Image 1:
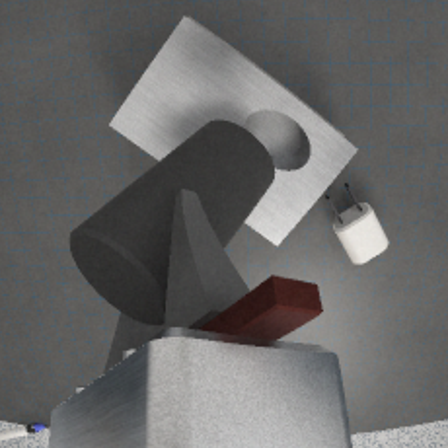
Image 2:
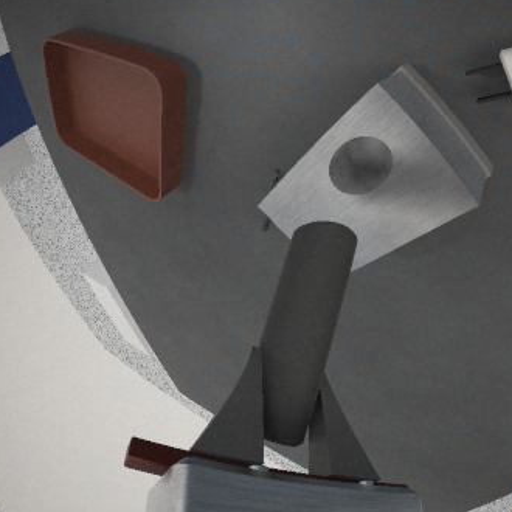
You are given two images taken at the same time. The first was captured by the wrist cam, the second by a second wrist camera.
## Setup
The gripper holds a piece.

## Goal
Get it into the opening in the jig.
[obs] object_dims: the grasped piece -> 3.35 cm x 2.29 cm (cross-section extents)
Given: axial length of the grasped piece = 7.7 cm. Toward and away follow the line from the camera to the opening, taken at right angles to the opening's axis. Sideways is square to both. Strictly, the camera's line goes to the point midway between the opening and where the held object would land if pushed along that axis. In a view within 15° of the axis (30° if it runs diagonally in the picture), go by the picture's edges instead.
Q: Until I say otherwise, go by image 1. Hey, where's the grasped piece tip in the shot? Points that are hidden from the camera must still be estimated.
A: (238, 154)
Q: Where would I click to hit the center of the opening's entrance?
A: (277, 140)
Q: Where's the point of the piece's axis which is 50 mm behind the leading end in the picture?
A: (171, 224)
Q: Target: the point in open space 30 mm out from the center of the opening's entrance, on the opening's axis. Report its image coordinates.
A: (287, 157)
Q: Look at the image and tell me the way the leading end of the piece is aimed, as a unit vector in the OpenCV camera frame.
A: [0.53, -0.44, 0.72]
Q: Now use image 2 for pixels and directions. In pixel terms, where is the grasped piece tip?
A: (324, 237)
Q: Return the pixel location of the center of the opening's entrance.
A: (359, 166)
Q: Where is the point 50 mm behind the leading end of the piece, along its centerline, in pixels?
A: (289, 361)
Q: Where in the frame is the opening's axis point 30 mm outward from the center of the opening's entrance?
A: (327, 199)
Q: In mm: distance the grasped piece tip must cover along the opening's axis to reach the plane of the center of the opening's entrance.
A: 29 mm
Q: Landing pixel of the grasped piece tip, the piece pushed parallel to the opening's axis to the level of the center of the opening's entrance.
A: (353, 202)
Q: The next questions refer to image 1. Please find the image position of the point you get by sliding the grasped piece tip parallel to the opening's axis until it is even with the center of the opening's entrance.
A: (235, 139)
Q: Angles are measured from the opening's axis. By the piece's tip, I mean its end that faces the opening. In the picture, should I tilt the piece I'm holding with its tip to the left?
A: Yes
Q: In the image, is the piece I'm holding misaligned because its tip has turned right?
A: Yes
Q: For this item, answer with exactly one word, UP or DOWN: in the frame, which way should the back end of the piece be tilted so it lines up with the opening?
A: UP
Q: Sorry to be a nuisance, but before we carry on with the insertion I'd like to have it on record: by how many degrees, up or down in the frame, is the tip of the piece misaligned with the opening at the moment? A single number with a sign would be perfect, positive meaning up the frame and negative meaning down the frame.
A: +13°
